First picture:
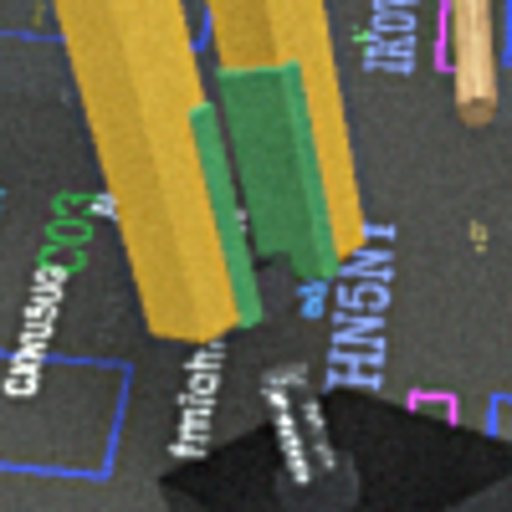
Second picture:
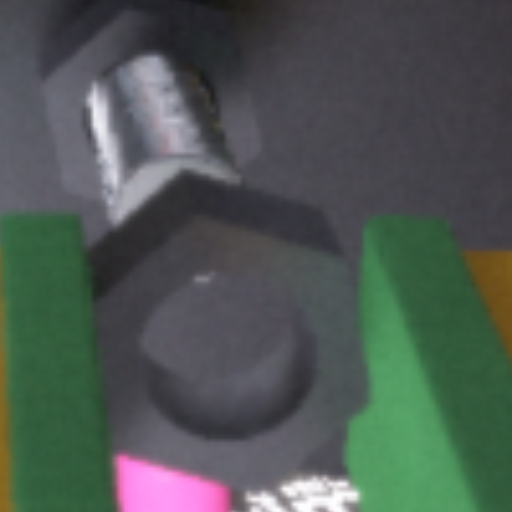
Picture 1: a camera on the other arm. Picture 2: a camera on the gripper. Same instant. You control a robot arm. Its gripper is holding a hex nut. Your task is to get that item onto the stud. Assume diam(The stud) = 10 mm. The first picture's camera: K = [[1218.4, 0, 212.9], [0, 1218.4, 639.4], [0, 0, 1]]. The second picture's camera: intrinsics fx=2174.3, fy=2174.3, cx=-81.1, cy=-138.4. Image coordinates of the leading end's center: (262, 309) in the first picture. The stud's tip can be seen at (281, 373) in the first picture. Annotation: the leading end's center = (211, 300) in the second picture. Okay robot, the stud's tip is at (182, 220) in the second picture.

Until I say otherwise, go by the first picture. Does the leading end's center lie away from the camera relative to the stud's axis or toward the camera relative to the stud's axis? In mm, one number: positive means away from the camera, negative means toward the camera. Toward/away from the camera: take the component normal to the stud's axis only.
0.2
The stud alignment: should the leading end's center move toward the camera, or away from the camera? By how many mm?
toward, 0.2 mm
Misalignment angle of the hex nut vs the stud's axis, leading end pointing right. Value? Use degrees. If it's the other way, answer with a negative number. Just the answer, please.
0
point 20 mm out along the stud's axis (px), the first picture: (252, 280)
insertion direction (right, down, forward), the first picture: [0.32, 0.82, 0.48]
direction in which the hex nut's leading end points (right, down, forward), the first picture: [0.32, 0.82, 0.48]
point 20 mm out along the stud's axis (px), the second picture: (218, 342)
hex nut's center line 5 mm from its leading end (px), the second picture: (221, 333)
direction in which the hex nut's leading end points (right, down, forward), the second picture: [0.01, -0.21, 0.98]
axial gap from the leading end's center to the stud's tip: 13.8 mm
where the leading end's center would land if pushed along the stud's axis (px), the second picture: (186, 220)
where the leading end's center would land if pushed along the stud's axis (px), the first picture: (282, 372)
